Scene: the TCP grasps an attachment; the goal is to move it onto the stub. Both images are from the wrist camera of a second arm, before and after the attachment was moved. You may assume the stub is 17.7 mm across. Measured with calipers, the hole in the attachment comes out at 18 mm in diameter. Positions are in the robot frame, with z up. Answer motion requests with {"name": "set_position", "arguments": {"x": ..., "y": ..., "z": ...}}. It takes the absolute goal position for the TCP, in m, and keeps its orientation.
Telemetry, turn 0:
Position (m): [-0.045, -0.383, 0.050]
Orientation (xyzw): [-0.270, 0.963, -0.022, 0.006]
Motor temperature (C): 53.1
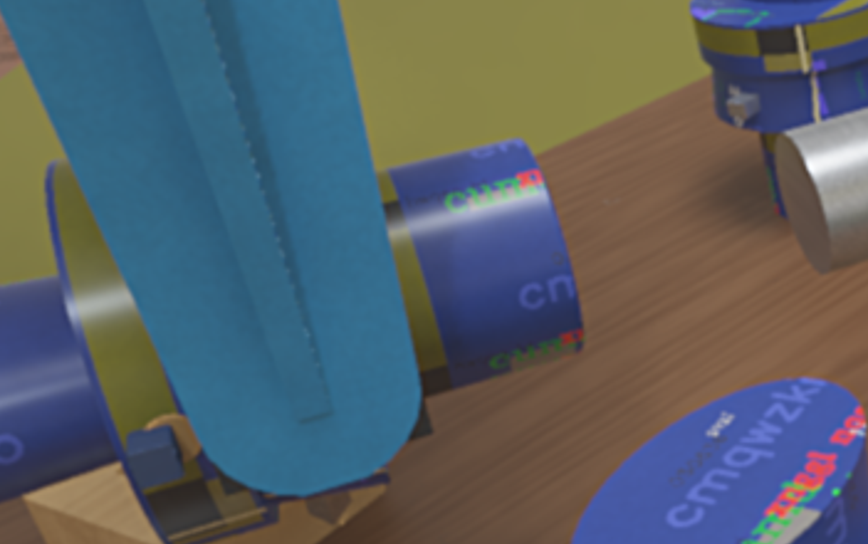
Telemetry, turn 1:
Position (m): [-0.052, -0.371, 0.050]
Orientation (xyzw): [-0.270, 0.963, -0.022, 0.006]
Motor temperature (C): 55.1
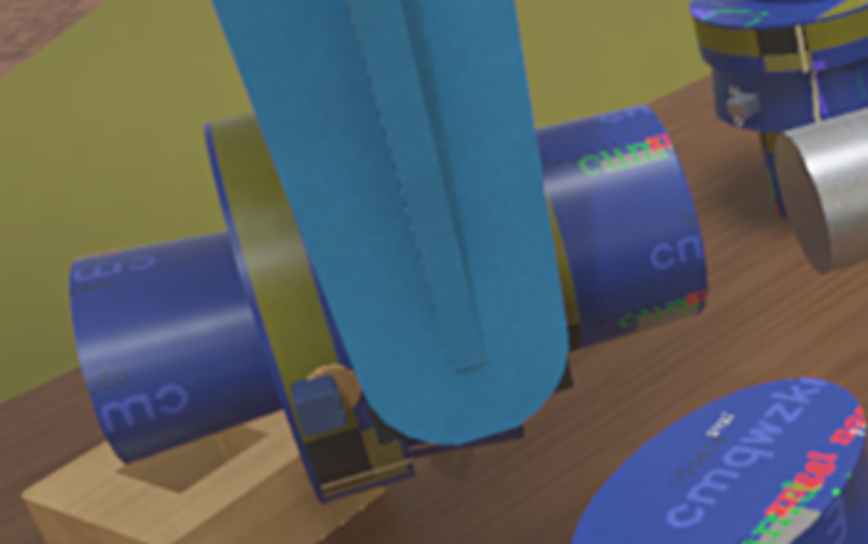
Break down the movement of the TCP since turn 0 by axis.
[-0.007, 0.012, 0.000]
